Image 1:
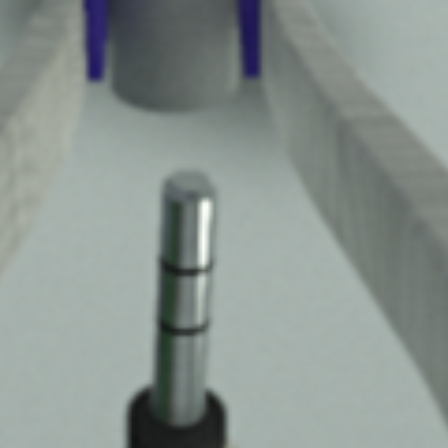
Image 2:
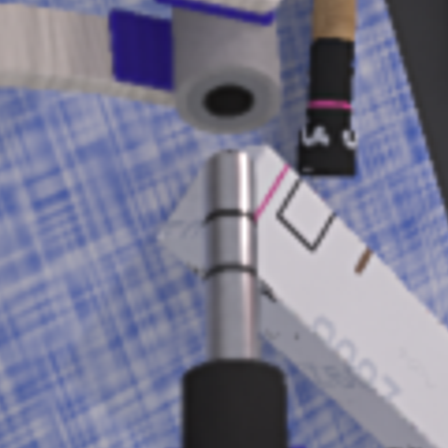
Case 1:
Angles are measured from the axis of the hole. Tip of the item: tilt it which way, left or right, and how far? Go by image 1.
3.7° to the left

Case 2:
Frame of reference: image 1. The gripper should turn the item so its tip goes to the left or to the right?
So the tip goes to the left.

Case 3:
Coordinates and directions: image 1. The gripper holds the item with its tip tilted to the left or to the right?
The tip is tilted to the right.

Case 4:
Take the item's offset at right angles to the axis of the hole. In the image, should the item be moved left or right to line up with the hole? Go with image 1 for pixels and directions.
Left

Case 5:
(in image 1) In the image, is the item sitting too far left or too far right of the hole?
Right

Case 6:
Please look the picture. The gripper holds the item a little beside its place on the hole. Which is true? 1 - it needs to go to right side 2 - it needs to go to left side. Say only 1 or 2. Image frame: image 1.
2

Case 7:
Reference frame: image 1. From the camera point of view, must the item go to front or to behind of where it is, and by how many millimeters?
To behind, 1 mm
